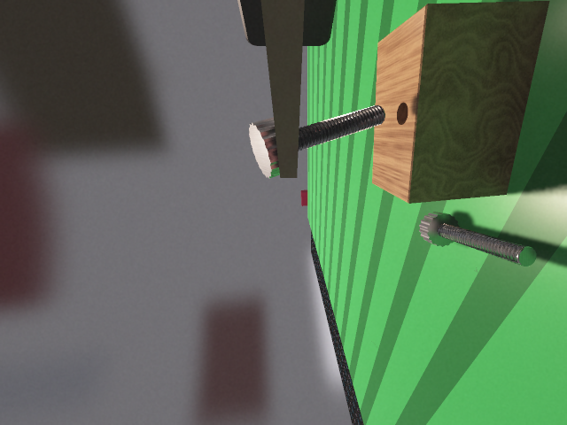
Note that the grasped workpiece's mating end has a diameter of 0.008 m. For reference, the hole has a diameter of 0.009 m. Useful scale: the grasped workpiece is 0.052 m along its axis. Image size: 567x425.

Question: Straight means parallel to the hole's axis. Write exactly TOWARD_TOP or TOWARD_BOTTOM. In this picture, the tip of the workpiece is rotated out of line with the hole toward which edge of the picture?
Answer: TOWARD_TOP
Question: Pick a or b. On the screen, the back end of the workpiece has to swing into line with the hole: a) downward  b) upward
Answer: b
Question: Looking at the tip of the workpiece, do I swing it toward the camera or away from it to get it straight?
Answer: Toward
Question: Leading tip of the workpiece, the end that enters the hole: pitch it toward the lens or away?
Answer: Toward the lens
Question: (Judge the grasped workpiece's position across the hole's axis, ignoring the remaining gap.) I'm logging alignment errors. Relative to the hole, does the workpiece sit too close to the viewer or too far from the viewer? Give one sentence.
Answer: It sits too close to the viewer.
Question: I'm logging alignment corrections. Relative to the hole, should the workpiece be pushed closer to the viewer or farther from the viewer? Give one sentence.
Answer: It should be pushed farther from the viewer.
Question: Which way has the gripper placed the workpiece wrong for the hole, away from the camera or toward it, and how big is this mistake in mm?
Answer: Toward the camera, 3 mm.
